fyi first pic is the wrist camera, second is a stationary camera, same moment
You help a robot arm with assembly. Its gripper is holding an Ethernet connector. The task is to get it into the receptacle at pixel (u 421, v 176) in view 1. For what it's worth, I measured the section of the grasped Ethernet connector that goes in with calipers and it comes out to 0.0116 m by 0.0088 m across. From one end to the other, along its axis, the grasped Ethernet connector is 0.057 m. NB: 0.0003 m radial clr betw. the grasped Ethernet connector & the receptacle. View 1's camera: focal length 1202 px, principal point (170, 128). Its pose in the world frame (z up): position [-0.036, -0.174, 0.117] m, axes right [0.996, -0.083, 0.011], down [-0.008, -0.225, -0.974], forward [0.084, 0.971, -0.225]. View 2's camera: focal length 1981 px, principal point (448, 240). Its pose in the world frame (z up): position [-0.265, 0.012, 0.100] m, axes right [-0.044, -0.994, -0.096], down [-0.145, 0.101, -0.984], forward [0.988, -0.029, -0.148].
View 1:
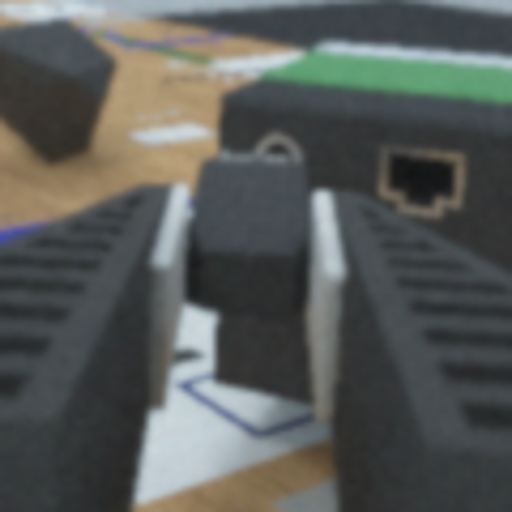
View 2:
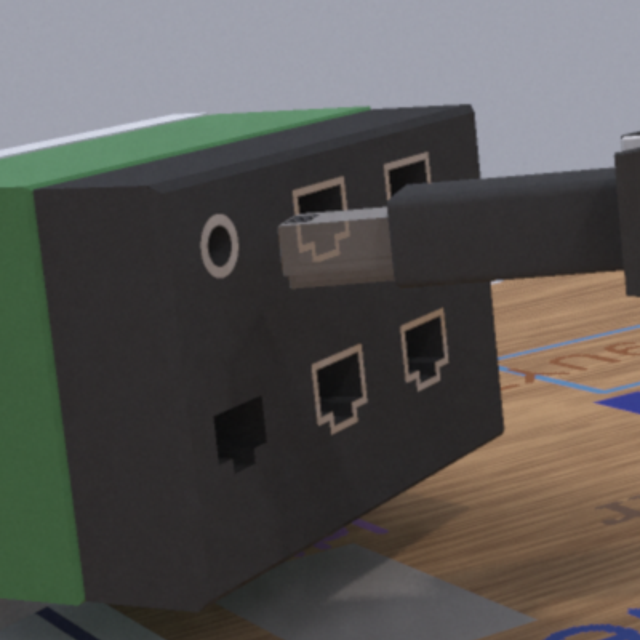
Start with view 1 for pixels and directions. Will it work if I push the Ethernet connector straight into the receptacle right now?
No. Swing the Ethernet connector's rear end 22° to the left, pivoting on its tip. Move the Ethernet connector 2.67 cm to the right. Then slide it straight in.
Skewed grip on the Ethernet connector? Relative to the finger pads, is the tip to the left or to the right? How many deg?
0°
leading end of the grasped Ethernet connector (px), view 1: (252, 171)
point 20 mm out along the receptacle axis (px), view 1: (388, 205)
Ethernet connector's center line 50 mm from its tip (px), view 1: (247, 267)
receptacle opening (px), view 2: (321, 214)
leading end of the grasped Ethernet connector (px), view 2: (288, 245)
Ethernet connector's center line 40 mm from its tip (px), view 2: (588, 220)
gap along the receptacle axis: 1.14 cm
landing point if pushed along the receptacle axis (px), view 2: (217, 246)
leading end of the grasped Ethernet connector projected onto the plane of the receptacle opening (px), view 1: (276, 157)
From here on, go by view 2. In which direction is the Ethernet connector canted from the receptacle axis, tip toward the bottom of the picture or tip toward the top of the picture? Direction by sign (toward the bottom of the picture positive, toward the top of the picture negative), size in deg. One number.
4
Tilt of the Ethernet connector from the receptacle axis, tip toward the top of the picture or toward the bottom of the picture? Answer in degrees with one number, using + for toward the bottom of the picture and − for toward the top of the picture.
4
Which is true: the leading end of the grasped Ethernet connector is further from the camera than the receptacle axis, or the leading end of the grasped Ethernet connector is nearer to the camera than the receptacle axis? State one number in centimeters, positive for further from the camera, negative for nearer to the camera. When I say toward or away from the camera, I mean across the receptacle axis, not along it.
-2.64
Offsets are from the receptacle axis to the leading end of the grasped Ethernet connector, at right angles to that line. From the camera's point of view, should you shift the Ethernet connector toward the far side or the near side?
The far side
